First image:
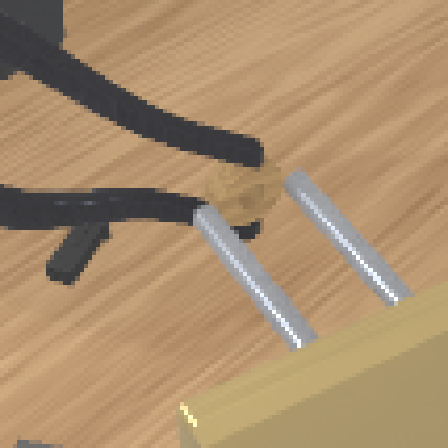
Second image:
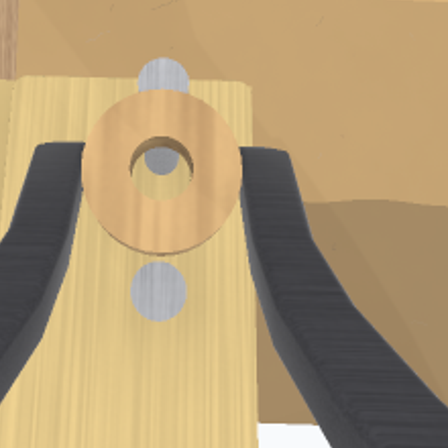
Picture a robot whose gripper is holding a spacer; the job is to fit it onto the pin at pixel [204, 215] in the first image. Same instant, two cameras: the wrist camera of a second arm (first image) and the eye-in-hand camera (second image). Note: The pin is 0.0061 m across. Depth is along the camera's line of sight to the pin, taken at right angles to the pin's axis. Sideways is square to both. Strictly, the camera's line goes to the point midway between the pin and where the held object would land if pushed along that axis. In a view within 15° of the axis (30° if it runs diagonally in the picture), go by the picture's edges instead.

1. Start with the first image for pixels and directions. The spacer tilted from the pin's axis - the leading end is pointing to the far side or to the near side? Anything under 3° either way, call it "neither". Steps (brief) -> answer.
Leading end at [251, 196]
10 mm back along its center line: [229, 170]
If it were straight, that would be at [229, 170]
The difference has a component of 0.0 px to the near side
At about 2.84 px/mm, that's 0.0 / 2.84 = 0.0 mm
Its tail end leans asin(0.0 / 10) = 0° that way
Answer: neither
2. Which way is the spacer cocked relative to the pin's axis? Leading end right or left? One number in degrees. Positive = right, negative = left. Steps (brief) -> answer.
Leading end at [251, 196]
10 mm back along its center line: [229, 170]
If it were straight, that would be at [229, 170]
The difference has a component of 0.0 px left
At about 4.4 px/mm, that's 0.0 / 4.4 = 0.0 mm
Its tail end leans asin(0.0 / 10) = 0° that way
Answer: 0
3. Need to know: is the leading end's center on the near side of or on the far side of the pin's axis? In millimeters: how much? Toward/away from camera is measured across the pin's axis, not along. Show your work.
Leading end at [251, 196], pin at [204, 215]
Gap along the axis ≈ 0.2 mm
Pushed straight on, it lands at [251, 197]
Its miss has a component of 15.6 px to the far side
Scale that way ≈ 2.86 px/mm
Offset = 15.6 / 2.86 = 5.5 mm
Answer: far side, 5.5 mm
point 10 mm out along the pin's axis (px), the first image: [183, 189]
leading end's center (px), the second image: [161, 177]
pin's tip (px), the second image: [158, 290]
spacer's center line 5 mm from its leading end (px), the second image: [161, 170]
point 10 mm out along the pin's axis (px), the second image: [158, 289]
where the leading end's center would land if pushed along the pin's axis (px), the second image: [161, 177]
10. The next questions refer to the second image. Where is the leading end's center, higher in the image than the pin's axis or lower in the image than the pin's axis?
higher
